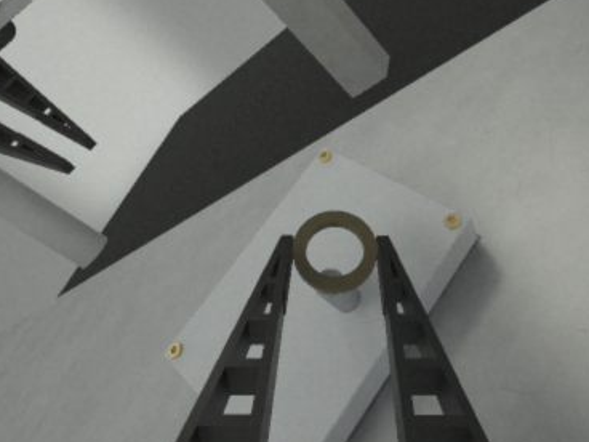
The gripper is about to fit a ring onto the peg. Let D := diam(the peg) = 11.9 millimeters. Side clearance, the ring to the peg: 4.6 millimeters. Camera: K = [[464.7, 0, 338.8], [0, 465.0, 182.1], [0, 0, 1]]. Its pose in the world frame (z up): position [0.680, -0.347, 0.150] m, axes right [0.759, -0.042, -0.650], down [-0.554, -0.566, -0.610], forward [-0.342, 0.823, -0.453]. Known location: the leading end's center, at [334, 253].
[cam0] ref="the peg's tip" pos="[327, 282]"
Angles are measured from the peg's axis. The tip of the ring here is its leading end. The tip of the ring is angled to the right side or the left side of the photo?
It is angled to the left side.

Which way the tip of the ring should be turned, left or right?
It should be turned to the right.

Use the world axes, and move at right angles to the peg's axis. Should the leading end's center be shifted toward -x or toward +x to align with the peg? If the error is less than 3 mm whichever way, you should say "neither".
-x

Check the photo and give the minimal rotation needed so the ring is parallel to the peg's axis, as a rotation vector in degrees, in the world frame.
[-6, -19, -6]

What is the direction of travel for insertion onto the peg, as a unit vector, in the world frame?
[-0.27, 0.37, -0.89]

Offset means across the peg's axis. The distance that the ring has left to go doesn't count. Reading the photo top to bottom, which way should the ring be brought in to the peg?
Toward the bottom

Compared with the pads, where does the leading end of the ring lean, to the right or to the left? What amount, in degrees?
Hard to tell from this view: somewhere between 10° left and 21° right. A closer look or another angle would help.

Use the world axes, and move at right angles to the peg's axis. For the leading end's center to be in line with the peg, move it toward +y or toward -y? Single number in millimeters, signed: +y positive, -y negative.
-6.2

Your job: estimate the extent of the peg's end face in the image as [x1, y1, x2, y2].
[315, 269, 339, 294]

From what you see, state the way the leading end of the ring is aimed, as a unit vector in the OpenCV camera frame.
[0.00, 0.52, 0.86]

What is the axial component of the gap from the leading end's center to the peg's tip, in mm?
7.2

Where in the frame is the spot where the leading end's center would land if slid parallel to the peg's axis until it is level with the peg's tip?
[341, 259]

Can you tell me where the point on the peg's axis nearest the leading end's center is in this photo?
[320, 275]
